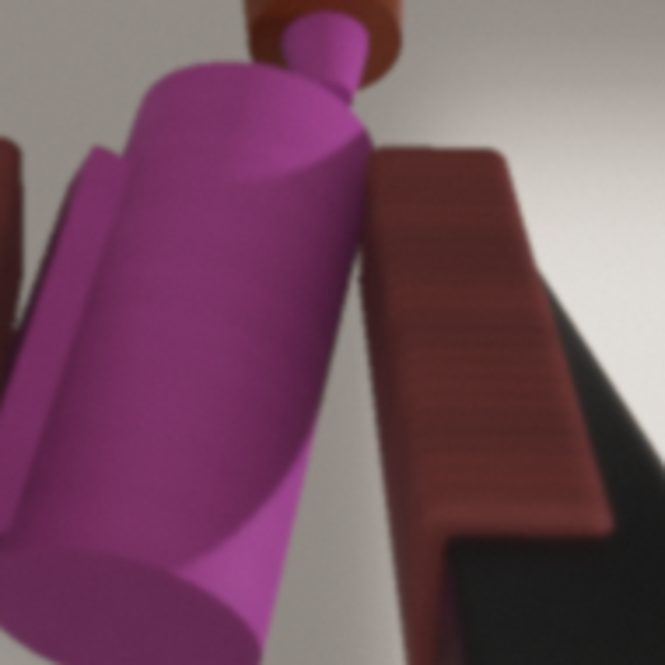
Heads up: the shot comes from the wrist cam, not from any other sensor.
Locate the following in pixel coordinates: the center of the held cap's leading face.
x=256, y=141
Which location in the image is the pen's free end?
x=327, y=99
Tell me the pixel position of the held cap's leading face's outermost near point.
x=251, y=59
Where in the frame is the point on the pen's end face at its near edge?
x=327, y=81
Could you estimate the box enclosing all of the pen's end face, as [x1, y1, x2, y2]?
[300, 81, 353, 117]
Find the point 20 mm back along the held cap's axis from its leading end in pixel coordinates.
x=179, y=410
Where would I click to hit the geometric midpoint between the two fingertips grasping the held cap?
x=192, y=216
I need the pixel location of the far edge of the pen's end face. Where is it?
x=327, y=117
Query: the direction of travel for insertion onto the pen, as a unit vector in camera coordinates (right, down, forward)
[0.01, -0.70, 0.71]
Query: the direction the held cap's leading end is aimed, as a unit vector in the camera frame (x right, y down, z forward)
[0.23, -0.73, 0.64]
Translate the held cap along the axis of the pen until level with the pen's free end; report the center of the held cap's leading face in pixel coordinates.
x=256, y=112
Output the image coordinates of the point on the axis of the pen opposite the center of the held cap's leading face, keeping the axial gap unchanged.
x=328, y=128
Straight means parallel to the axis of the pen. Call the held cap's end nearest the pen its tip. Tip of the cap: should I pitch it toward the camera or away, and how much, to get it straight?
Away, 3.3°
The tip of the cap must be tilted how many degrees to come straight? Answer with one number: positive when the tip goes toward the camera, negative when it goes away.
-3.3°
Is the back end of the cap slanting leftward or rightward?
It slants leftward.
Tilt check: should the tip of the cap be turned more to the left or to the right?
left
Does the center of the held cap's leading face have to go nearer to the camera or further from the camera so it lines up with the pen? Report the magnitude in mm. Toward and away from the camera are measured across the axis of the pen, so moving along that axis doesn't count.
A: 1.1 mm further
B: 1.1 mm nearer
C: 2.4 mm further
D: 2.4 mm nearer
B
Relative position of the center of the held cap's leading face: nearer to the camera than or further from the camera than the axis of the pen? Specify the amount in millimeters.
1.1 mm further
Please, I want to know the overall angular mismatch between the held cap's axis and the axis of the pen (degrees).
13.3
